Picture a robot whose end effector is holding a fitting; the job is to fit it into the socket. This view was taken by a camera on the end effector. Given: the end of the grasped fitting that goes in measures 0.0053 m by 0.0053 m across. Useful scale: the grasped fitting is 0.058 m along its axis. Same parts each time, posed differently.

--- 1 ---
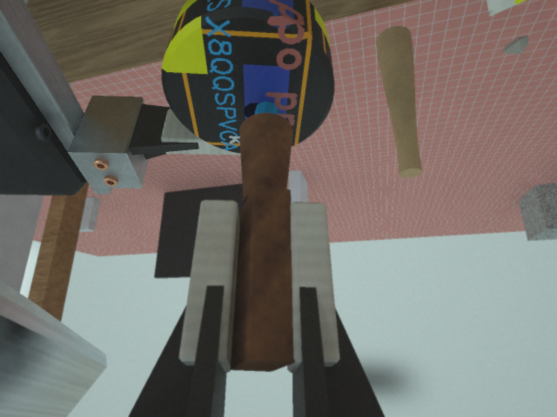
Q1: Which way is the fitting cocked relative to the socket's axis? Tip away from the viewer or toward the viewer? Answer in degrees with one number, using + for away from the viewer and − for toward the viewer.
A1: -1.9

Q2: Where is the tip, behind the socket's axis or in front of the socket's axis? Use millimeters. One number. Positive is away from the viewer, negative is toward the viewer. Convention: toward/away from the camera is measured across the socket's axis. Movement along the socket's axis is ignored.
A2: -1.8

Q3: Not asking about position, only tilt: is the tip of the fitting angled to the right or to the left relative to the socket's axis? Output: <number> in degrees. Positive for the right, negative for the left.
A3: -1.0
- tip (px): [266, 109]

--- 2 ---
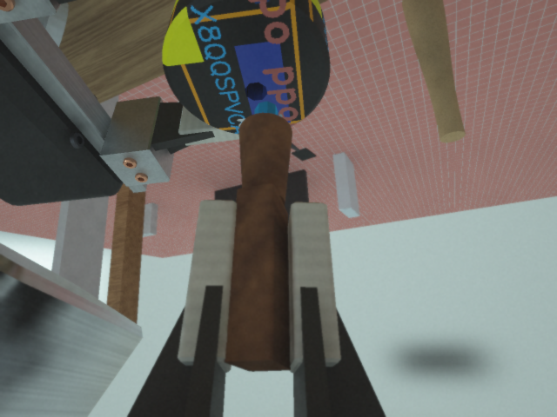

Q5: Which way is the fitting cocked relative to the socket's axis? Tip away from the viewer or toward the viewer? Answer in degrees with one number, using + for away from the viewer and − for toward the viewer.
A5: 0.0

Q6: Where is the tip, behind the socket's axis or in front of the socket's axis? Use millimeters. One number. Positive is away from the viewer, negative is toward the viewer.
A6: -0.7

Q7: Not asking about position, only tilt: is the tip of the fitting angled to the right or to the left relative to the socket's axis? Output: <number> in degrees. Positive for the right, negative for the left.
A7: 0.0
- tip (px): [266, 109]

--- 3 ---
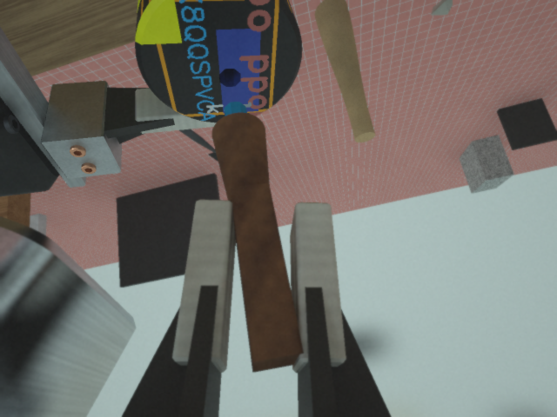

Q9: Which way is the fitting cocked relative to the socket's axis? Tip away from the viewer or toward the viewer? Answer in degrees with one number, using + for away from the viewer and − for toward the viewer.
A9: -0.1

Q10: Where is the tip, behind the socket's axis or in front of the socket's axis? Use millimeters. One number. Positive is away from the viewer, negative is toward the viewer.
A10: 0.0

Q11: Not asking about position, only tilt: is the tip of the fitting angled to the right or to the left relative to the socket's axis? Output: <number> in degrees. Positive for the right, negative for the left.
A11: -0.1
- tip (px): [235, 109]

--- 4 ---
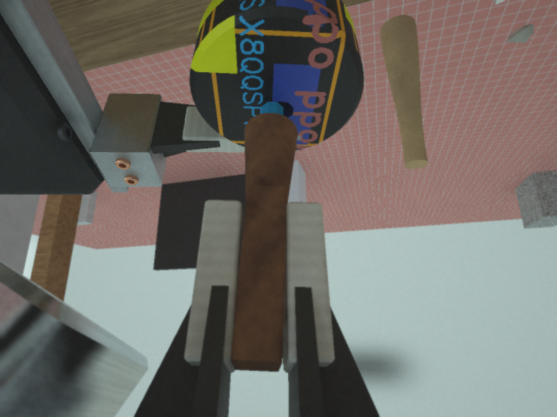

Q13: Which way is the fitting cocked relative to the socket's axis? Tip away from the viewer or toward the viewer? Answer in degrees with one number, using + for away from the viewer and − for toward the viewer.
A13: -0.4

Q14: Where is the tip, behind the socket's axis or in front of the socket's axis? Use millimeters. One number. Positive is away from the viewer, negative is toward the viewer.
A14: -0.9

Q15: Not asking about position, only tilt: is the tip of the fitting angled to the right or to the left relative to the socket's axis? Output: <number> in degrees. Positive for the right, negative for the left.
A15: 2.0
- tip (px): [272, 109]

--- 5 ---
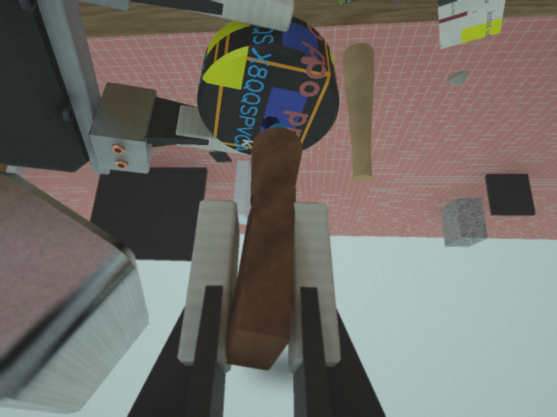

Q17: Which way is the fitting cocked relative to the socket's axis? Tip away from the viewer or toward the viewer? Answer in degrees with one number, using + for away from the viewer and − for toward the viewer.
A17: 12.8

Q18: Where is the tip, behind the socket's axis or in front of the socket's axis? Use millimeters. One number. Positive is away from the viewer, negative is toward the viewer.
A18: -8.5

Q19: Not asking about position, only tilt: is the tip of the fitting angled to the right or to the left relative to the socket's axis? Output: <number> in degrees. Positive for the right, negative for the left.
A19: 4.0
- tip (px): [279, 131]

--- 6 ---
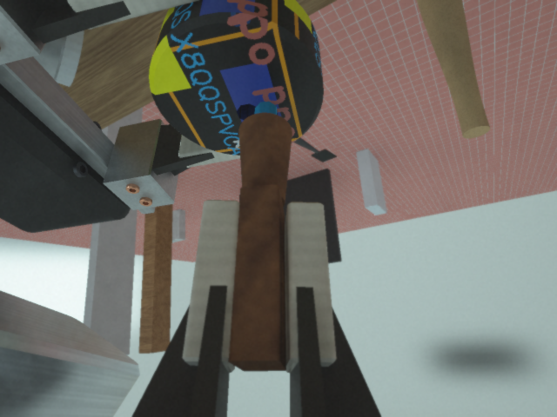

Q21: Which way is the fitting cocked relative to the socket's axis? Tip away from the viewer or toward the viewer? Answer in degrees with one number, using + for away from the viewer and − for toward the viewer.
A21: -0.1

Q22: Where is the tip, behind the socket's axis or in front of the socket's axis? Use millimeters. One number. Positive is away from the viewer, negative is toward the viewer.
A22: -1.6

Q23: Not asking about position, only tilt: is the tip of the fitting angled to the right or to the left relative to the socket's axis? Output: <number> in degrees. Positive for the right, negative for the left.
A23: 0.0
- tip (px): [266, 109]

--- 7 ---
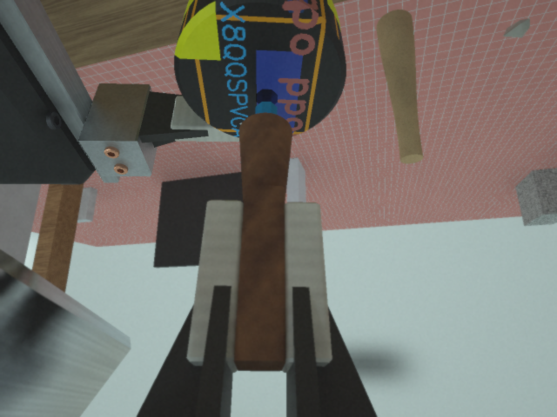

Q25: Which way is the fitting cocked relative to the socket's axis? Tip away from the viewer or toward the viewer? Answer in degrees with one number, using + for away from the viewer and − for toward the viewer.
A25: 0.0

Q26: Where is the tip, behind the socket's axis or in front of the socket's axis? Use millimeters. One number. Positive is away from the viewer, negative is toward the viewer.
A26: 0.0

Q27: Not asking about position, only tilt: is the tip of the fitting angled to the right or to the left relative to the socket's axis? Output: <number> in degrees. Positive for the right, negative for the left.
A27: 0.0
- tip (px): [266, 109]
